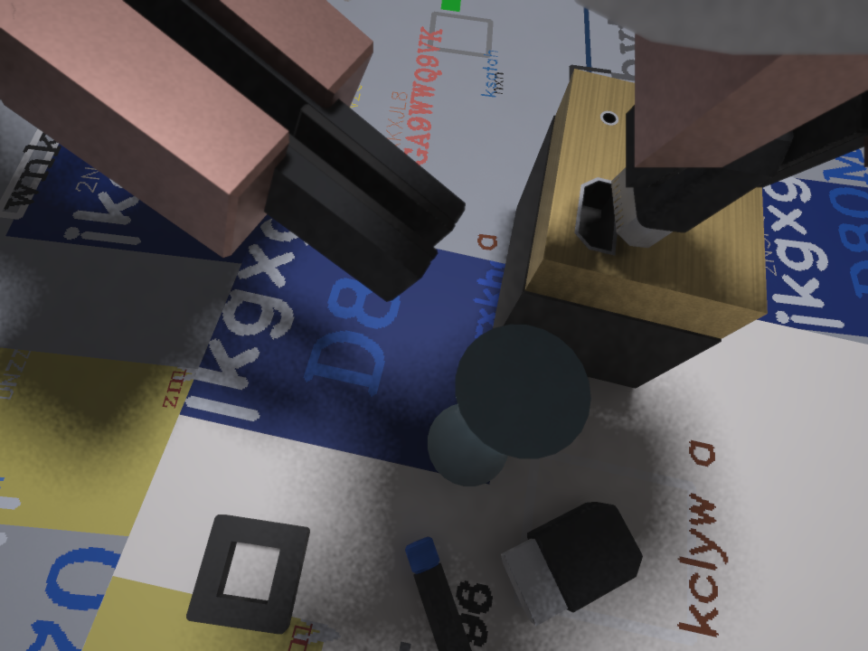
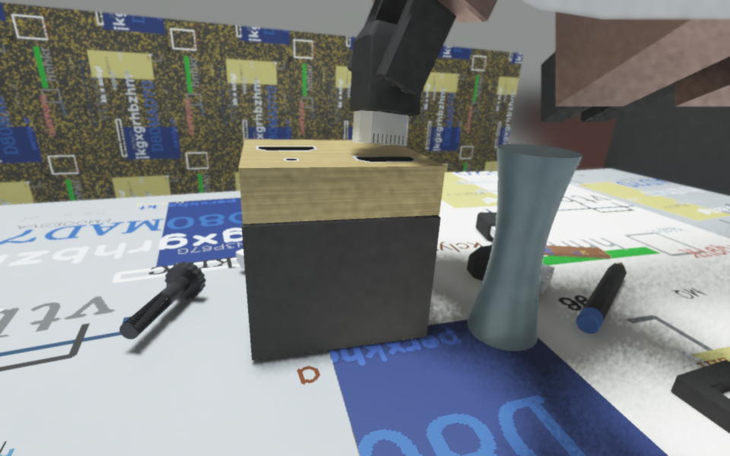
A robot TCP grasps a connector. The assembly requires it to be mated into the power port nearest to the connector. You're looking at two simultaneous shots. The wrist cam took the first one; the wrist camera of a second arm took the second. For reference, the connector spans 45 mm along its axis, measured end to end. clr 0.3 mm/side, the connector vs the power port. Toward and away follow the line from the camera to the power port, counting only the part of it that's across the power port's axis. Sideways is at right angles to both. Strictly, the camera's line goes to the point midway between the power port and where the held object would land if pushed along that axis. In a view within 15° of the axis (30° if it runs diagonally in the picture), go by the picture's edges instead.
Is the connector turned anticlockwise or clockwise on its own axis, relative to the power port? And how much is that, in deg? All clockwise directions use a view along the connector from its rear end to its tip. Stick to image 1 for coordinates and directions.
anticlockwise, 13.0°
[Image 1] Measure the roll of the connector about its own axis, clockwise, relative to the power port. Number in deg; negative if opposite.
-13.0
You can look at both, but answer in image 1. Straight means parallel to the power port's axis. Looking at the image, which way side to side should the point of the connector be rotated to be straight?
Right
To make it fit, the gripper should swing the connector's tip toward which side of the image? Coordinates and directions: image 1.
Right
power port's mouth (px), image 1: (598, 213)
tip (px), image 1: (628, 209)
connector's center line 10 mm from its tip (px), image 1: (650, 190)
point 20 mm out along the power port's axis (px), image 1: (629, 167)
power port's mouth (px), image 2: (386, 159)
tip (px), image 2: (382, 144)
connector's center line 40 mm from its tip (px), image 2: (389, 41)
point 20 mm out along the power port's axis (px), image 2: (389, 107)
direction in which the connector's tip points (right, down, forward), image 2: [-0.07, 0.98, 0.20]
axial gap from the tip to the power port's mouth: 4.8 mm
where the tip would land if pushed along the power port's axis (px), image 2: (381, 156)
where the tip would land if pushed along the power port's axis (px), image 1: (621, 218)
